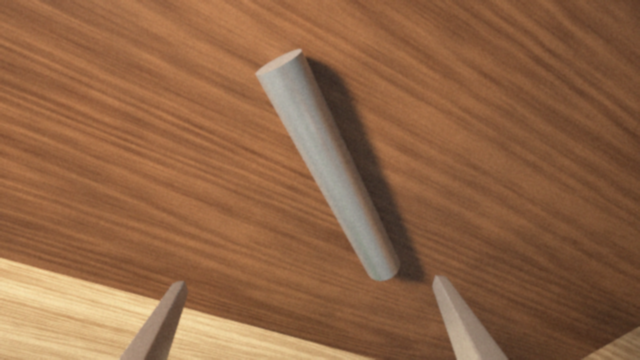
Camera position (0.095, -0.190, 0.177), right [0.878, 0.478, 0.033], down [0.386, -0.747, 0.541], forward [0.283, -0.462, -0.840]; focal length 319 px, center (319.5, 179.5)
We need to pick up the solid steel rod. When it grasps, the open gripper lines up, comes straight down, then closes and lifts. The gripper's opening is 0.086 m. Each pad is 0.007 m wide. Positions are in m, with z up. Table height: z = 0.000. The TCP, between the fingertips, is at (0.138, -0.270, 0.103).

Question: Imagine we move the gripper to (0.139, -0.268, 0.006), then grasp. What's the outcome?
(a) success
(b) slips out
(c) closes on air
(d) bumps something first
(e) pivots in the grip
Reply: e
